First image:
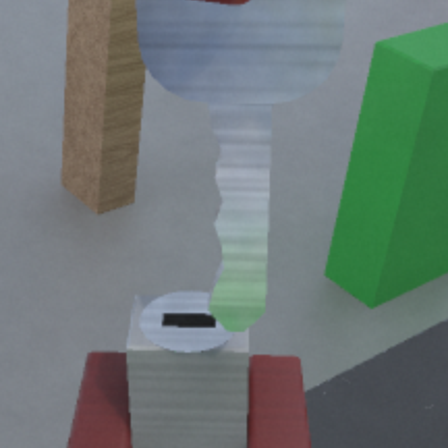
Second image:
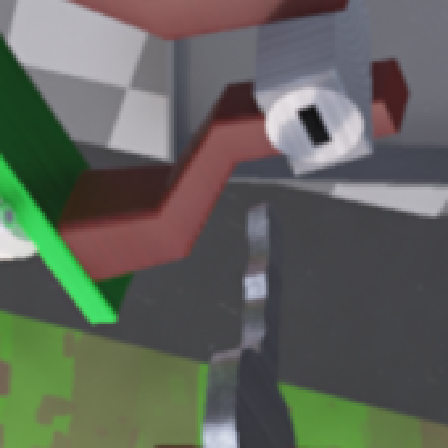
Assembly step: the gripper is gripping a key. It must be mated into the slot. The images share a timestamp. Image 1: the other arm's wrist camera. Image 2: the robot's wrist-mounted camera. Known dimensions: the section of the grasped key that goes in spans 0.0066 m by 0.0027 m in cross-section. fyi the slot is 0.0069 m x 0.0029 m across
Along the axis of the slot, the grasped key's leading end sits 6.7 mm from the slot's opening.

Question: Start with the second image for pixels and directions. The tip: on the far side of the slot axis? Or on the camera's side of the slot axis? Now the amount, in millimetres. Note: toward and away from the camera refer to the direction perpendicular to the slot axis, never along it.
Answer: Far side, 9.1 mm

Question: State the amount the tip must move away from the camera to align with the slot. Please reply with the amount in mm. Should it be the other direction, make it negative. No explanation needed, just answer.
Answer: -9.1

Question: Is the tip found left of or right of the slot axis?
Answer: Left

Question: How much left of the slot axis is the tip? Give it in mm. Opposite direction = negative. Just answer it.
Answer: 6.0

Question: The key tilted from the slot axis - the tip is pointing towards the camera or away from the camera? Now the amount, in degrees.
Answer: 0 degrees

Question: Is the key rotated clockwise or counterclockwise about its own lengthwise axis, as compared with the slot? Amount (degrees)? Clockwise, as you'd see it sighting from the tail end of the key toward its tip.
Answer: Clockwise, 1 degree
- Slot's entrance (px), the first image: (189, 320)
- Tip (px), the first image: (236, 324)
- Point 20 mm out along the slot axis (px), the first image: (186, 184)
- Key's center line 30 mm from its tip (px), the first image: (239, 87)
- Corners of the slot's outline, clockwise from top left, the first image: (163, 313), (216, 314), (215, 328), (161, 327)
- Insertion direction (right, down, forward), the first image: [0.03, 0.82, 0.57]
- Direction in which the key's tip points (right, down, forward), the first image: [0.03, 0.82, 0.57]
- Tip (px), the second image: (266, 209)
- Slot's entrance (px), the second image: (314, 125)
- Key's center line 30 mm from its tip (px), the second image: (256, 383)
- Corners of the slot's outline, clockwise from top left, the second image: (294, 109), (315, 103), (333, 141), (313, 147)
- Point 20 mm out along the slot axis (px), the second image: (312, 231)
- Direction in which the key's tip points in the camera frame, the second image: [0.05, -0.74, 0.67]
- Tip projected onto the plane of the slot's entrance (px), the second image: (268, 175)
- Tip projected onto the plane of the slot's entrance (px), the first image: (235, 368)
